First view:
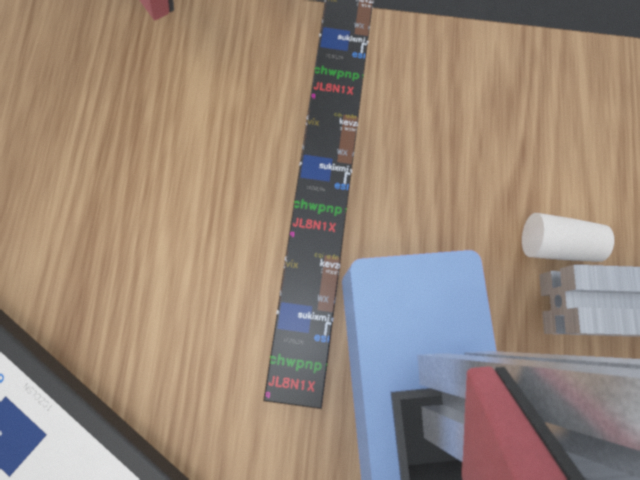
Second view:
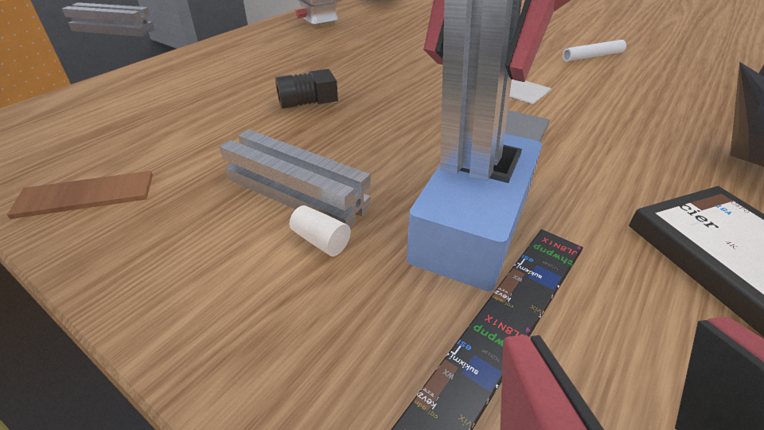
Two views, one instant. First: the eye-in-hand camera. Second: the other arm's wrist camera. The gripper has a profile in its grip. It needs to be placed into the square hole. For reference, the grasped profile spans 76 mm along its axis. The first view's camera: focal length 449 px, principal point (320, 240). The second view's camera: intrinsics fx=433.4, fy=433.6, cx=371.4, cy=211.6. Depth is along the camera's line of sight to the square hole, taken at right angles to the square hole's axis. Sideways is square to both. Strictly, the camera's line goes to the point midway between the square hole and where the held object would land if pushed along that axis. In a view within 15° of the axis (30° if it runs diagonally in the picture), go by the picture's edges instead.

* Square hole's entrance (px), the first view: (446, 439)
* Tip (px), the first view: (458, 393)
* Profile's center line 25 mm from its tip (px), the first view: (510, 407)
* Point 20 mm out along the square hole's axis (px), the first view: (476, 459)
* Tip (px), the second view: (471, 163)
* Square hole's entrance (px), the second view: (488, 155)
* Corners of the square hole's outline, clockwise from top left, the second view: (471, 138), (517, 149), (506, 174), (457, 161)
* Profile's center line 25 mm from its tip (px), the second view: (475, 107)
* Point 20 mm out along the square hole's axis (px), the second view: (496, 113)
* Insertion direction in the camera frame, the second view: [0.01, 0.76, 0.65]
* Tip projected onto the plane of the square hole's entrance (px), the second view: (470, 165)
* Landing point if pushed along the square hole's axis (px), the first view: (457, 392)
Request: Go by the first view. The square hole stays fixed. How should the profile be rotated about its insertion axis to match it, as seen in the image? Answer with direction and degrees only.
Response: counterclockwise 3 degrees
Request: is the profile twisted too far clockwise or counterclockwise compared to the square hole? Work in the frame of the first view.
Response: clockwise
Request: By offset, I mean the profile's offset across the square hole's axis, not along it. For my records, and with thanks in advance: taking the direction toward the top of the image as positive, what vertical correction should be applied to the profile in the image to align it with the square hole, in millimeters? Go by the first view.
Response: -12 mm
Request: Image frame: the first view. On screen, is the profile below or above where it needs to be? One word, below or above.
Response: above
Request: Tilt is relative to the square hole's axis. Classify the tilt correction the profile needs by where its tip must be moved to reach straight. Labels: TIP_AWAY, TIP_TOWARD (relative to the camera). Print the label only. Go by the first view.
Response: TIP_AWAY
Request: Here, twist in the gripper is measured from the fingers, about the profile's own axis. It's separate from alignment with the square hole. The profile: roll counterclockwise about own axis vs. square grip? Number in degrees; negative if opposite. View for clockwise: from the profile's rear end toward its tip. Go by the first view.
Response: -3
